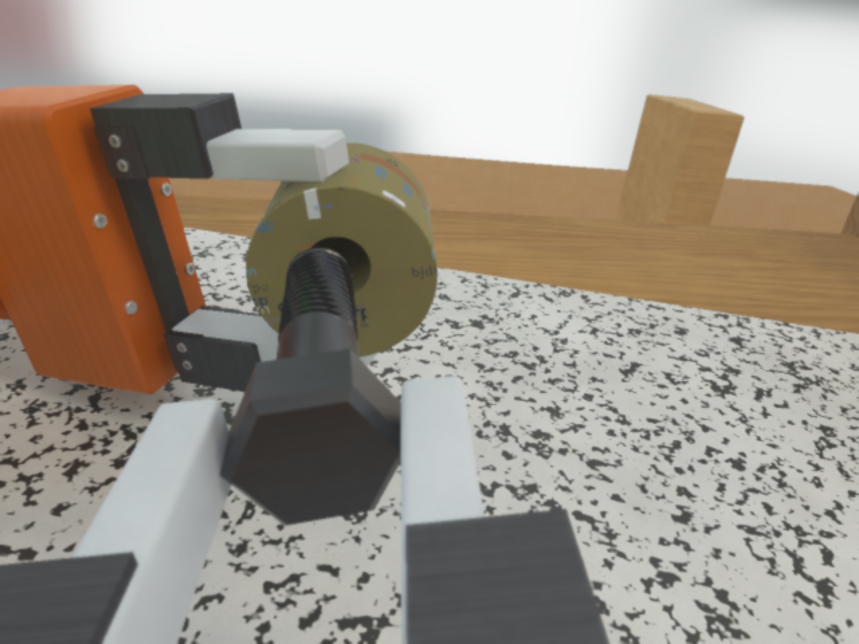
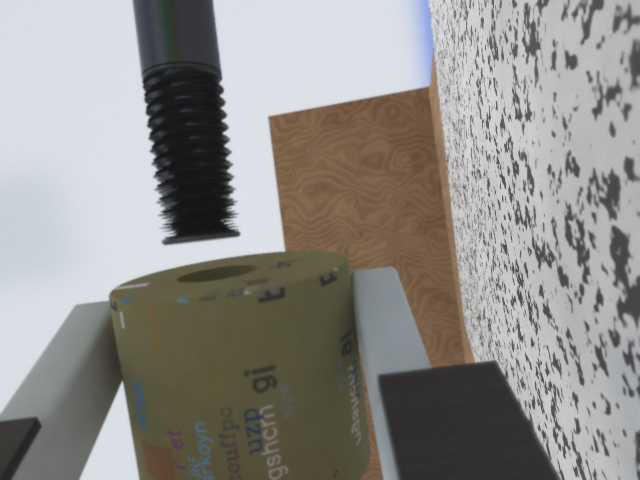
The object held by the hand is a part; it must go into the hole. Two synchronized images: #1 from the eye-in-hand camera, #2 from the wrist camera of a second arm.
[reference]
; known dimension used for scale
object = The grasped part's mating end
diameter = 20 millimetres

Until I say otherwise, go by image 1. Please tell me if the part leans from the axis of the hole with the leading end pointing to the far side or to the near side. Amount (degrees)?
far side, 2°
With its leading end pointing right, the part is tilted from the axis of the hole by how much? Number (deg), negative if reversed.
-5
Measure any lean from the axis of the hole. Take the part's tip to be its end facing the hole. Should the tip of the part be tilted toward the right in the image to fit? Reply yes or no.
yes
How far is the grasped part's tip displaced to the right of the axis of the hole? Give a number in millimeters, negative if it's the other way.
-5
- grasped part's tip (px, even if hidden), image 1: (319, 276)
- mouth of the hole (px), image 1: (337, 267)
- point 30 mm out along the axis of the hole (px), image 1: (328, 313)
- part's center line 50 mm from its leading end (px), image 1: (318, 367)
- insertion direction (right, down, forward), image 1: [-0.06, -0.48, 0.87]
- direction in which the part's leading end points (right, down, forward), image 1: [-0.16, -0.47, 0.87]
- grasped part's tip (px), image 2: (202, 241)
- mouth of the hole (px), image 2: (217, 273)
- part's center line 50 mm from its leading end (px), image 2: (178, 42)
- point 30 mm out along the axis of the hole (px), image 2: (201, 158)
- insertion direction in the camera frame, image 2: [0.12, 0.99, 0.10]
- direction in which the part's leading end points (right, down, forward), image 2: [0.12, 0.99, 0.00]
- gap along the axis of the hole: 9 mm
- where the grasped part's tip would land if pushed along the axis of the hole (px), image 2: (207, 277)
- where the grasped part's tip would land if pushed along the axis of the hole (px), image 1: (322, 264)
